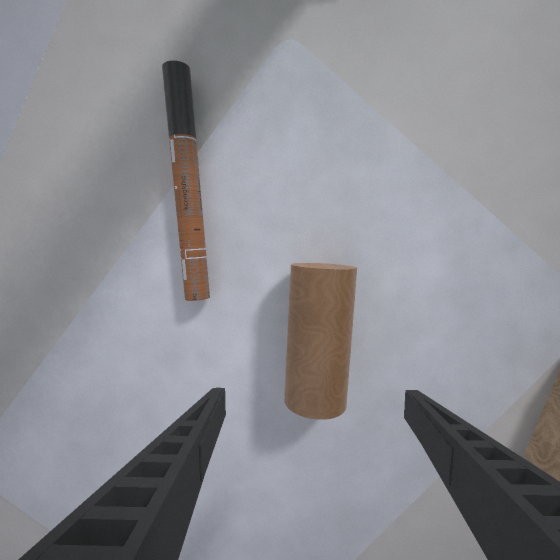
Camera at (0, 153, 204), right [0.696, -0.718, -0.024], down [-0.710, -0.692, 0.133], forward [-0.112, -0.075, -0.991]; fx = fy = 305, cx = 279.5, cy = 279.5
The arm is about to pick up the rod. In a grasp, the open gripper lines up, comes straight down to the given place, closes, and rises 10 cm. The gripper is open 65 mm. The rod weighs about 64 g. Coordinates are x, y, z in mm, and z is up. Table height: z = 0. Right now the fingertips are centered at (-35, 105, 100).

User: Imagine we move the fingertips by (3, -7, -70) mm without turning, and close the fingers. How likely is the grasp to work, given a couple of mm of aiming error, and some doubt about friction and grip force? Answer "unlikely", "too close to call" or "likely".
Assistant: too close to call

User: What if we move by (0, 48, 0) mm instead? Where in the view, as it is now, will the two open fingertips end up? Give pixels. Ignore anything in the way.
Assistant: (126, 311) and (310, 312)

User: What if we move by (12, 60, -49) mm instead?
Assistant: (173, 256) and (301, 256)

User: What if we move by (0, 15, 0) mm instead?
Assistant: (194, 373) and (375, 375)

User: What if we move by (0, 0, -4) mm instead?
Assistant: (227, 395) and (400, 397)
